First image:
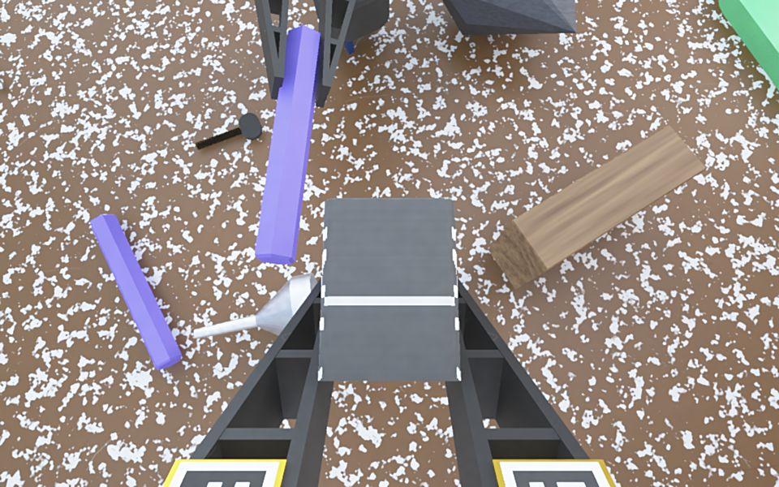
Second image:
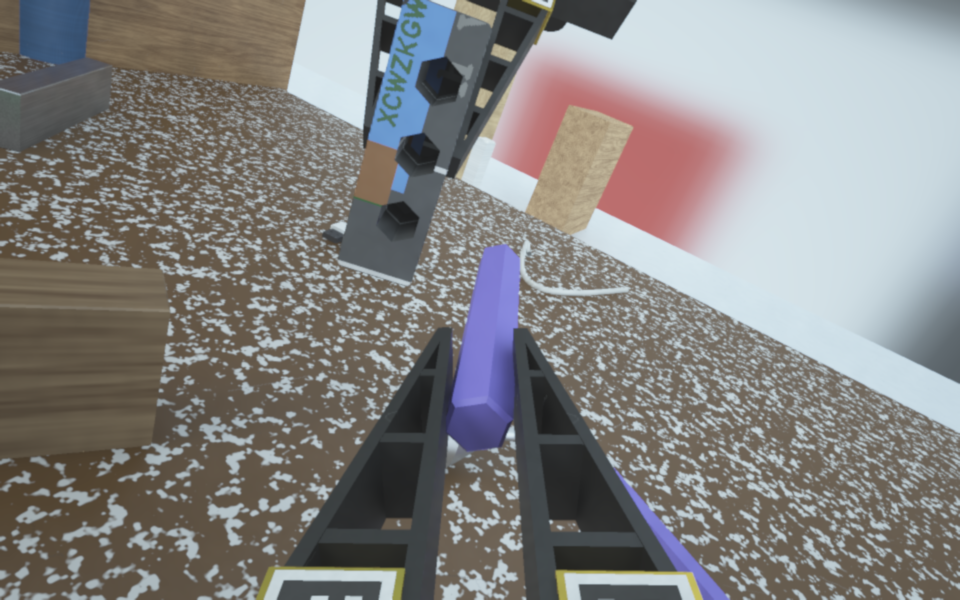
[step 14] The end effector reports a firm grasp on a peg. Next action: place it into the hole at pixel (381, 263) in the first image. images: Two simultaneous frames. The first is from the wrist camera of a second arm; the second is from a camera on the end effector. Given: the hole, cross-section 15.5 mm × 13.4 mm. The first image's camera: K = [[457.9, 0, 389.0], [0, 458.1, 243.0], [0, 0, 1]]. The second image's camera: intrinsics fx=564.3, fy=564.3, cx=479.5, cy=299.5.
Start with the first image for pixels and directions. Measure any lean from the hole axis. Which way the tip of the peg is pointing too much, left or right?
It points too much to the left.
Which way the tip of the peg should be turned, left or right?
It should be turned to the right.
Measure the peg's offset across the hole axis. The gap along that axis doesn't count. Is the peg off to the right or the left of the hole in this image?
The left
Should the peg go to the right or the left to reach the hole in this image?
The right
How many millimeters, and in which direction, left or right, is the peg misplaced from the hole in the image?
37.2 mm, left
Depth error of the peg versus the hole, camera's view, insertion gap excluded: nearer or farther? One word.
farther
